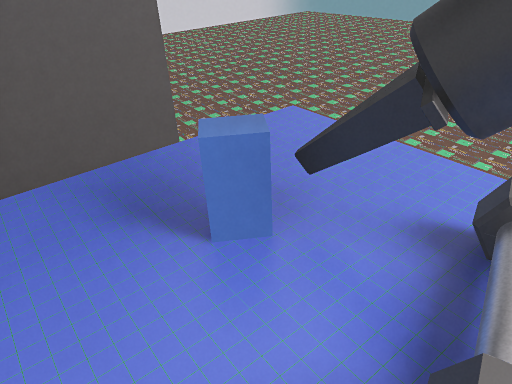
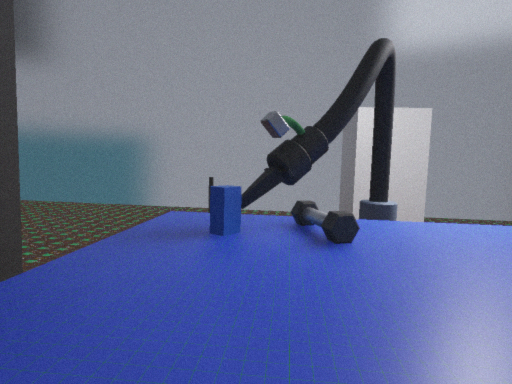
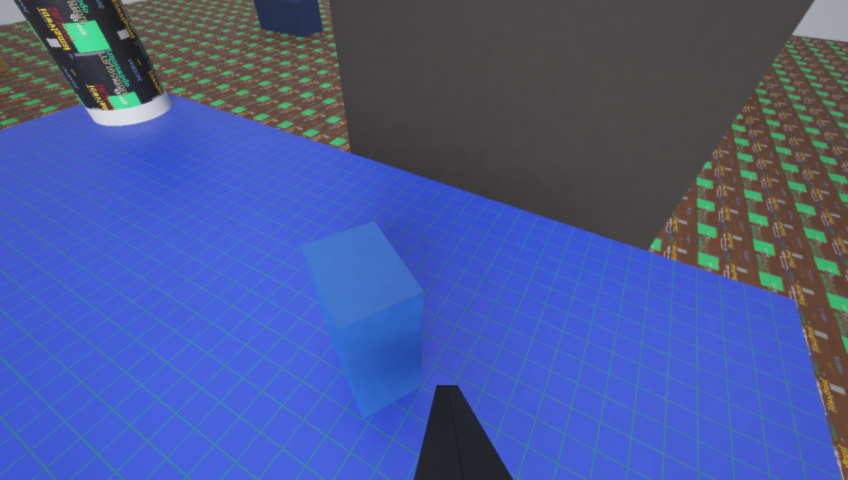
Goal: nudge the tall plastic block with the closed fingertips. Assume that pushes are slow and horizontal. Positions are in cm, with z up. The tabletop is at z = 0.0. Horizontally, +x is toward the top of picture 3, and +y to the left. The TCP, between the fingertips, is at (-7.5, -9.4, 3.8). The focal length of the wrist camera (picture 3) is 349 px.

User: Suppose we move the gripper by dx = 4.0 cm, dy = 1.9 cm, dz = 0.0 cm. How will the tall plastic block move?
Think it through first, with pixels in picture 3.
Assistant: The push goes from (446, 406) to (396, 309).
In picture 3, it goes mostly up.
The center of mass is at (368, 325).
The push's line passes right of the center of mass.
Pushing up, right of the center of mass, turns it counterclockwise.
Answer: It slides, and turns counterclockwise by about 40° (seen from above).

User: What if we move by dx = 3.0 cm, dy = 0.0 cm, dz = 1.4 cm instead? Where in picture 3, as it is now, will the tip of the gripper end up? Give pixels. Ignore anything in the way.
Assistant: (444, 308)

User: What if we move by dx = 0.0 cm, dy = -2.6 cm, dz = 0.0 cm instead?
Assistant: (521, 407)
